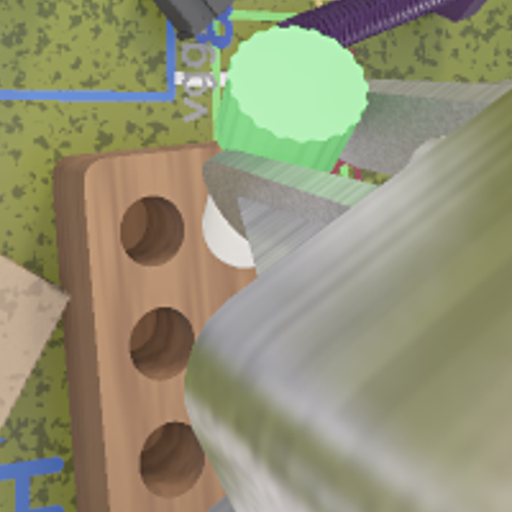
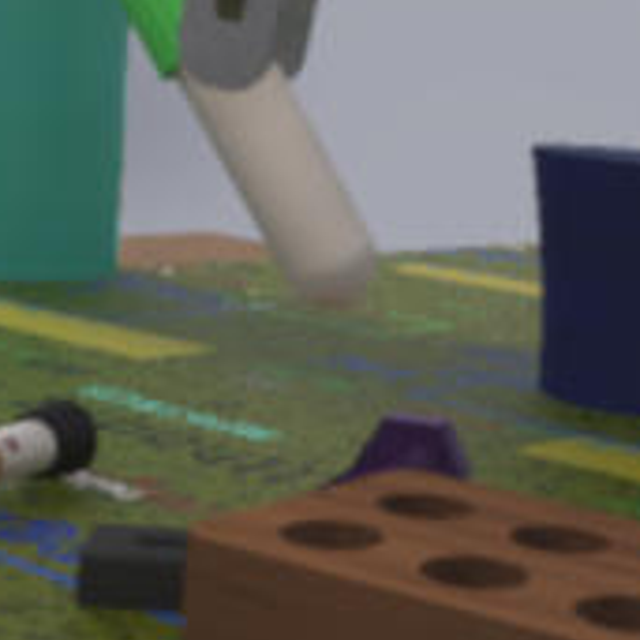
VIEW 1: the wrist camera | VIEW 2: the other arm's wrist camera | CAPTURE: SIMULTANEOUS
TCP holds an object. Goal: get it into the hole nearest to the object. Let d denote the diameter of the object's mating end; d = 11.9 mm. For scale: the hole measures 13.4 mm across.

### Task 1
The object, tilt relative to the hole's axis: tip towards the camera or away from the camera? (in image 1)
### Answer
away
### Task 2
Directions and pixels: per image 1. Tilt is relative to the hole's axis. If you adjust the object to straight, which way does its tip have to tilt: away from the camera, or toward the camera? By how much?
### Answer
Toward the camera, 26 degrees
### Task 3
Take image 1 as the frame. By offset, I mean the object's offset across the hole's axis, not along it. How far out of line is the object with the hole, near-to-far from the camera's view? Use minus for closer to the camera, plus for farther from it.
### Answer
+2.1 mm
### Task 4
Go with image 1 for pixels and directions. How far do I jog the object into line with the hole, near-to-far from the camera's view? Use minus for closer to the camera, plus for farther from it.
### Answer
-2.1 mm
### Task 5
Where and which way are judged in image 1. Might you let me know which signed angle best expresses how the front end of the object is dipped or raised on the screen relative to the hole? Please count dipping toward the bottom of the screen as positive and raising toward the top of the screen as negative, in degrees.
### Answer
+23°
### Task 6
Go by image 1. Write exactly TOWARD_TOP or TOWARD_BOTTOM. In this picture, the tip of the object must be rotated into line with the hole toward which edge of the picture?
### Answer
TOWARD_TOP
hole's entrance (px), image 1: (152, 231)
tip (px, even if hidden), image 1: (236, 241)
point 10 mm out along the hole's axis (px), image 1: (172, 237)
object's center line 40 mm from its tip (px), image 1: (287, 108)
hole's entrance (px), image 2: (332, 534)
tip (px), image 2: (352, 301)
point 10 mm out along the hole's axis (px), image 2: (337, 457)
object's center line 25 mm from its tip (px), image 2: (254, 121)
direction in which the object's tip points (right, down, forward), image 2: [0.47, 0.88, 0.10]
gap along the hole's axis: 29.2 mm
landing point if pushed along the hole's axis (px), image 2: (336, 528)
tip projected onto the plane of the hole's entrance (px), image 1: (165, 221)
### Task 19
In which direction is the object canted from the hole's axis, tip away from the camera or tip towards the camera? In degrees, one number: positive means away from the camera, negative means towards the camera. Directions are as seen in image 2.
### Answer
-8
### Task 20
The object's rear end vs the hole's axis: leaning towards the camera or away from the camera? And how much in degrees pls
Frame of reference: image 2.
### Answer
away, 8°
